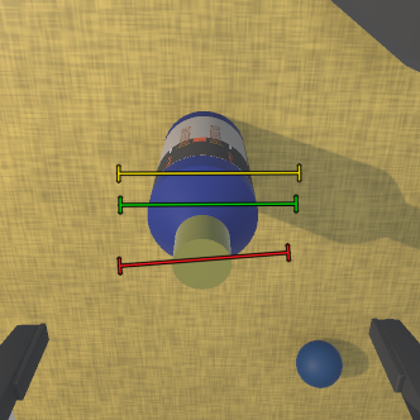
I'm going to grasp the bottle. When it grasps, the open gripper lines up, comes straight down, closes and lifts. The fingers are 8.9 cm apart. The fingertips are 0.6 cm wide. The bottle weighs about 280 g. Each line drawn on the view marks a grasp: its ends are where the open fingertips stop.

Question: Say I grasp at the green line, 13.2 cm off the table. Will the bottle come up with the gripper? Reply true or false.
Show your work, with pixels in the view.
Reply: Open fingertips: [120, 204] and [296, 203]
Way in: clear.
The fingers overlap it by 0.3 cm from their tips.
They meet a corner or a slope.
That's too steep for friction to hold.
Answer: false
